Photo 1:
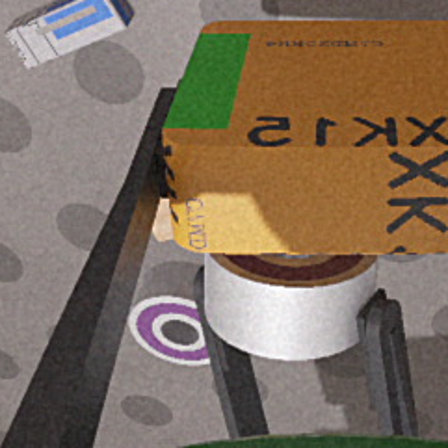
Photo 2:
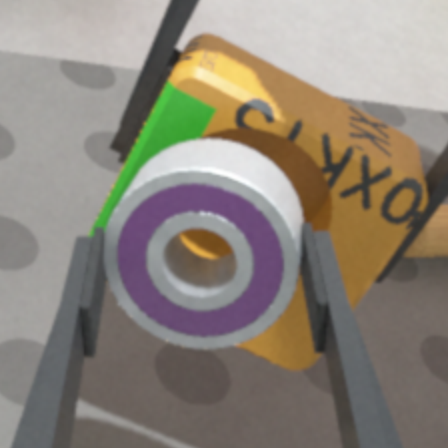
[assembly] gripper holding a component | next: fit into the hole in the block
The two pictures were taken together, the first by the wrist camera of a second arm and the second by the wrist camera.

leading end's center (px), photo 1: (292, 241)
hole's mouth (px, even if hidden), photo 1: (320, 192)
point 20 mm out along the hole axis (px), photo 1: (321, 259)
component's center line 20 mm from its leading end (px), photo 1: (289, 308)
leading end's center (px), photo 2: (212, 226)
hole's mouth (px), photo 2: (245, 207)
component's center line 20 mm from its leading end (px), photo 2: (199, 261)
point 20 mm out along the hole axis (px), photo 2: (237, 248)
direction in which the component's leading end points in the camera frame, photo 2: [0.15, -0.21, 0.97]
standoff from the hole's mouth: 15.0 mm
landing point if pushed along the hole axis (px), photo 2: (220, 196)
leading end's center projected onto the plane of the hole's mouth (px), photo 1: (290, 191)

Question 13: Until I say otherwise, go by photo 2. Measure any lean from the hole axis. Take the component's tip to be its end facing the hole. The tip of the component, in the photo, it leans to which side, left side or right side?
right

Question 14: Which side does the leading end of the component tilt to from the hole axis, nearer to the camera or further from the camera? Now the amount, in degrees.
further, 6.9 degrees

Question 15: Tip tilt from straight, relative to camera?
6.9° away from the camera.

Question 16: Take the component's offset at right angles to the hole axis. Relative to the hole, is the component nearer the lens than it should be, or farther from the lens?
Nearer

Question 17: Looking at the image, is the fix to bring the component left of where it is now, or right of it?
The fix is to bring it right.

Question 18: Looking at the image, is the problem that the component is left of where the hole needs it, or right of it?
It's left of it.
